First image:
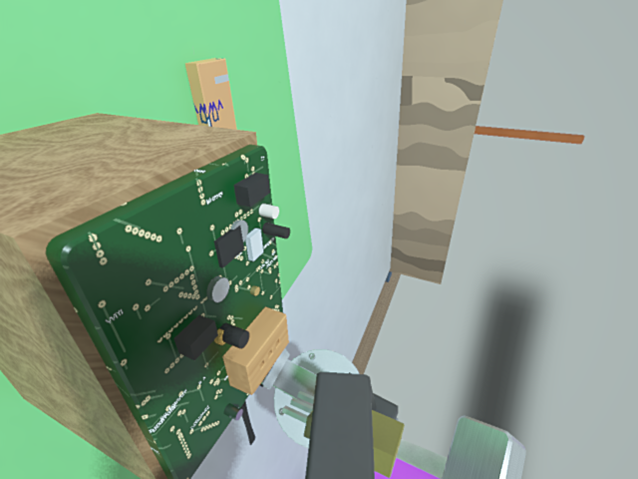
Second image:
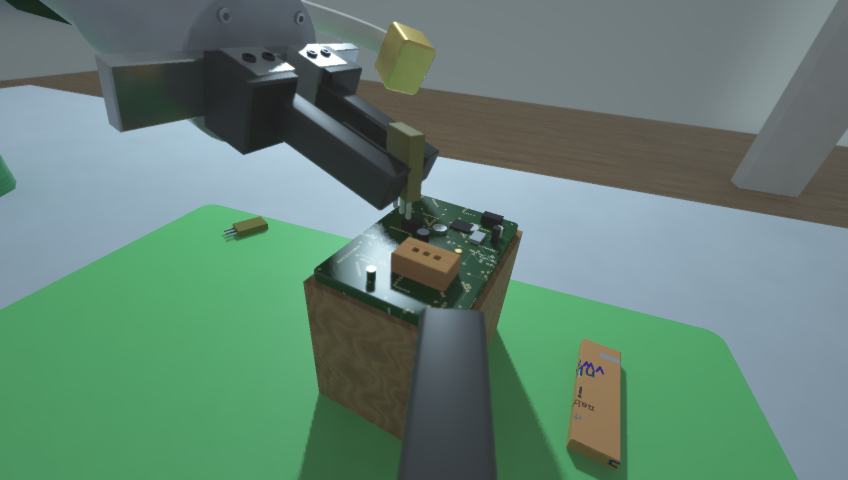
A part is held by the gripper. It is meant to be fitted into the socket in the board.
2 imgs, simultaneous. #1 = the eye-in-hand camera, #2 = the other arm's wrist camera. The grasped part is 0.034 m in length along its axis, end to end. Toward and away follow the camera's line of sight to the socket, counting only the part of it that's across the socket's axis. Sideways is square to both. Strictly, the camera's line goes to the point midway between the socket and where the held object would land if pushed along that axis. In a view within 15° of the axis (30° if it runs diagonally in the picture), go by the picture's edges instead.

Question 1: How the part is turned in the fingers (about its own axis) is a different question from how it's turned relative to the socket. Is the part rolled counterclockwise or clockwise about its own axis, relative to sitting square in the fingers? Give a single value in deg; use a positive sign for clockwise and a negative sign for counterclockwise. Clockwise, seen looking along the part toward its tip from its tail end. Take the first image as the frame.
29

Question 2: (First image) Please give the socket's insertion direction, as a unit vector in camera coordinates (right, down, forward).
[-0.90, -0.22, 0.37]

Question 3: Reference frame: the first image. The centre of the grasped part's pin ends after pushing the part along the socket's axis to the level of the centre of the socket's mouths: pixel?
(250, 382)

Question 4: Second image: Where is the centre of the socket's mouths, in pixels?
(426, 253)

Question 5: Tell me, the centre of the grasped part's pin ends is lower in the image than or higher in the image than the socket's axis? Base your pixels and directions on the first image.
Lower

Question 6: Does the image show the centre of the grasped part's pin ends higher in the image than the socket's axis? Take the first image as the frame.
No

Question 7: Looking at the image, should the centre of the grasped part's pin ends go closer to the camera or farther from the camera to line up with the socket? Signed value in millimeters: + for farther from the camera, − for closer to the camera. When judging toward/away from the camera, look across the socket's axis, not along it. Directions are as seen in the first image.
6.0

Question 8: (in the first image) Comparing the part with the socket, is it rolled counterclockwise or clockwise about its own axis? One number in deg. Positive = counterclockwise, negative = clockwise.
-29

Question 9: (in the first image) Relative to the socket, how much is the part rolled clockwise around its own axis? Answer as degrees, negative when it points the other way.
29

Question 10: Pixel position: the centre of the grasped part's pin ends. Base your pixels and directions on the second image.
(401, 212)

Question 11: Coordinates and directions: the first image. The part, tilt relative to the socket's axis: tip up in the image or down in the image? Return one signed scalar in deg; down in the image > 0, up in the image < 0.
0

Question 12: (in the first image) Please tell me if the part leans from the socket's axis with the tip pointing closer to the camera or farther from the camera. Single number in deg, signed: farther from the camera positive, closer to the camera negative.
0

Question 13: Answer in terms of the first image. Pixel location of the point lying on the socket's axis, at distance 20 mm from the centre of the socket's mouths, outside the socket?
(321, 373)

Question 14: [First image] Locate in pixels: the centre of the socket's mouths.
(270, 353)

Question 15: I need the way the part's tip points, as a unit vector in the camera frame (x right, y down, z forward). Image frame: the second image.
[-0.08, 0.83, 0.55]

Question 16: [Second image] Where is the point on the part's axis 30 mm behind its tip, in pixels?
(405, 138)

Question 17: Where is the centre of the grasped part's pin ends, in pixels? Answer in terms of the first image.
(291, 401)

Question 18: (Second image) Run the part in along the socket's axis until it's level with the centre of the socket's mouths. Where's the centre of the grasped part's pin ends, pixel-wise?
(400, 244)

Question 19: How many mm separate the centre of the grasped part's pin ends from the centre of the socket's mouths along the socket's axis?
15.6 mm

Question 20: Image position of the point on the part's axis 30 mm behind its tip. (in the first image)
(385, 443)

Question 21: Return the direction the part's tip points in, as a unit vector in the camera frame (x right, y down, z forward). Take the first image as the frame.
[-0.90, -0.22, 0.37]

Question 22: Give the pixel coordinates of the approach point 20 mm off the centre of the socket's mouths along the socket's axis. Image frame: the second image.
(430, 211)
